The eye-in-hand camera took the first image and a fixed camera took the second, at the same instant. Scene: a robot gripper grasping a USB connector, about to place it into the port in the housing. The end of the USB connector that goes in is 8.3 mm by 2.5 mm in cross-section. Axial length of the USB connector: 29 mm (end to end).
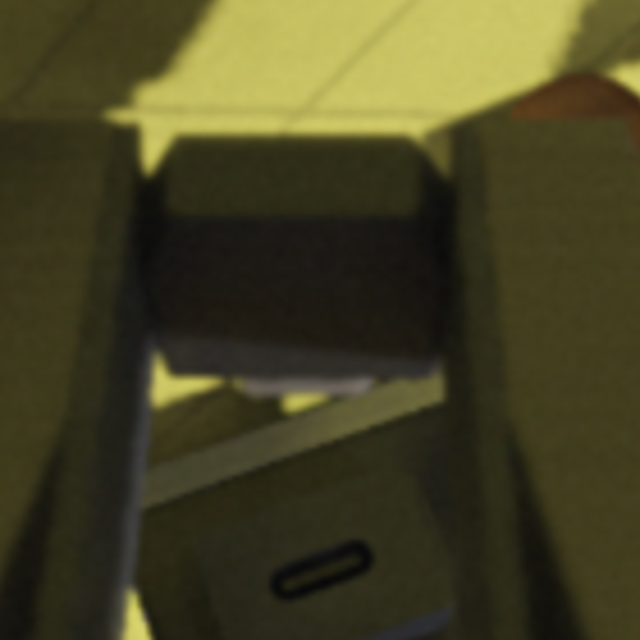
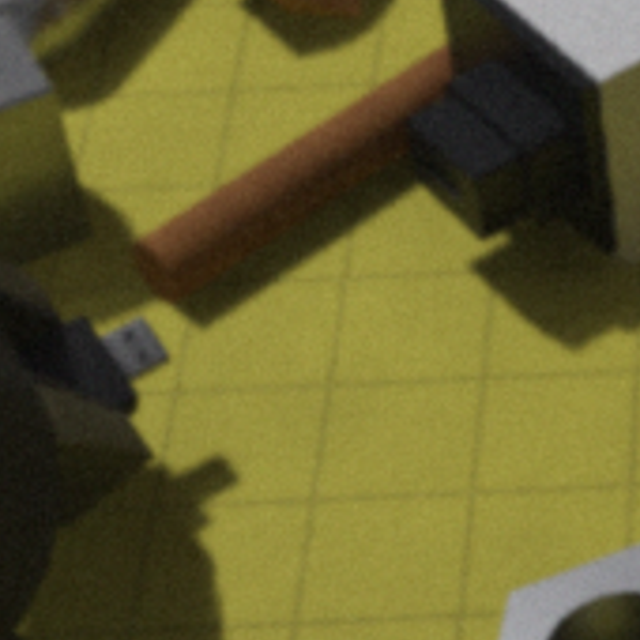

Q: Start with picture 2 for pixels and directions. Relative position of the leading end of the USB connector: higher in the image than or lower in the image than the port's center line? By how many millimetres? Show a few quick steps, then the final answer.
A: Leading end at (157, 338), port at (444, 180)
Gap along the axis ≈ 47.6 mm
Pushed straight in, it lands at (445, 185)
Its miss has a component of 4.9 px down in the image
Scale that way ≈ 6.88 px/mm
Offset = 4.9 / 6.88 = 0.7 mm
=> Lower, 0.7 mm
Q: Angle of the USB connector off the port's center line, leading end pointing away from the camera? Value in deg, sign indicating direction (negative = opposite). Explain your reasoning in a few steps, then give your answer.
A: If it were straight, the USB connector would be seen about 76° from end-on
It's seen about 76° from end-on
Its rear end leans 76 - 76 = 0°
=> 0
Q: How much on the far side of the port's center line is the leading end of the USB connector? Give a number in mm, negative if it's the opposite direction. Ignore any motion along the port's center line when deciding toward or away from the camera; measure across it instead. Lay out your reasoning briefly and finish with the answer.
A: Picture 2: leading end at (157, 338), port at (444, 180)
Picture 1: leading end at (302, 376), port at (321, 570)
Let g be the gap along the axis, d the offset away from picture 2's camera, and s the offset downward in picture 2
s ≈ 0.7 mm
In picture 2 it looks 45.0 mm out along the axis: 0.94 g + 0.34 d = 45.0
In picture 1 it looks 11.2 mm out along the axis: 0.22 g + 0.86 d + 0.46 s = 11.2
Solving: g = 47.7 mm, d = 0.4 mm
=> 0.4
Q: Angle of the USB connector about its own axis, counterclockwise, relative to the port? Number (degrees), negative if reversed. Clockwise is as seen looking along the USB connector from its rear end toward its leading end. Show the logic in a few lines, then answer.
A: Across its leading end, its midline runs from (141, 316) to (172, 361)
Matched to the port, that would run from (142, 323) to (171, 354)
So it's rolled about 21° clockwise
=> -21
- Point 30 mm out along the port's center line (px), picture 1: (315, 469)
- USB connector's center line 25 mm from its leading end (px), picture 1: (294, 204)
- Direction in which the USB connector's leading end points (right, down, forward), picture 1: [0.03, 0.44, 0.90]
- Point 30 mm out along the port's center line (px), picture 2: (265, 275)
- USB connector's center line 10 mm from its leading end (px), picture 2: (92, 372)
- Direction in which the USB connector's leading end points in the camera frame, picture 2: [0.78, -0.42, 0.46]
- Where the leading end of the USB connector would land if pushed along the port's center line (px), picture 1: (315, 562)
